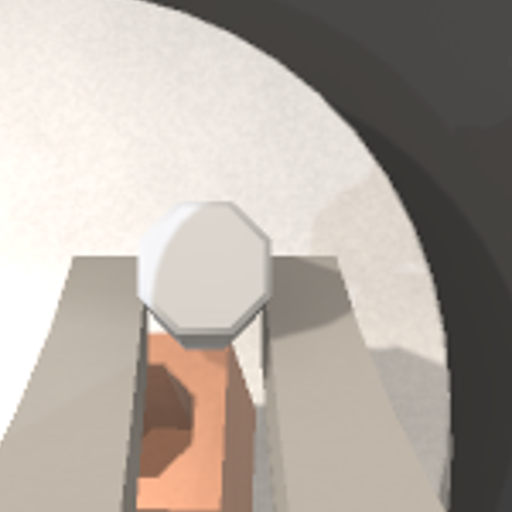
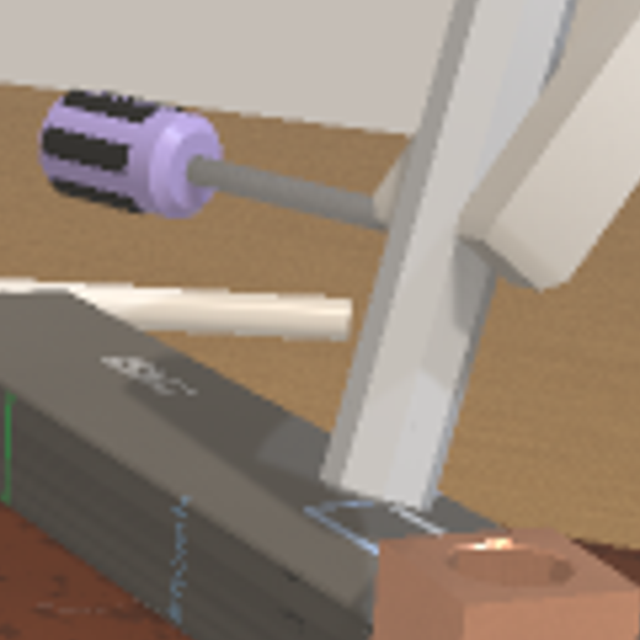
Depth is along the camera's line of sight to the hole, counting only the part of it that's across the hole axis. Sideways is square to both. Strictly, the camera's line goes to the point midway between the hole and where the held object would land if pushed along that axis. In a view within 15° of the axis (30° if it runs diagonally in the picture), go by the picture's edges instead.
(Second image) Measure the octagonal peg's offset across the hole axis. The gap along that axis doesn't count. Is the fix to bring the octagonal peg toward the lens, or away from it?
Toward the lens, 1.0 mm.
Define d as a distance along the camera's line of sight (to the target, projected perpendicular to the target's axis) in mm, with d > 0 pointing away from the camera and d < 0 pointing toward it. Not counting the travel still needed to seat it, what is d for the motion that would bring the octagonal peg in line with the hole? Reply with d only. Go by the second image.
-1.0
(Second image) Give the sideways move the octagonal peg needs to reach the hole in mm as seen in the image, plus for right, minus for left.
+11.5 mm
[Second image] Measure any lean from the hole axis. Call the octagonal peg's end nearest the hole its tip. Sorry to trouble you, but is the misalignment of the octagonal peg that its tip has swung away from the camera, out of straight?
No
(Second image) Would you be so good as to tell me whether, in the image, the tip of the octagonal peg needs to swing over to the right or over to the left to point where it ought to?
It needs to swing 11° over to the right.
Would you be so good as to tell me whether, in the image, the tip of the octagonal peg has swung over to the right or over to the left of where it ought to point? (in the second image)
It has swung 11° over to the left.
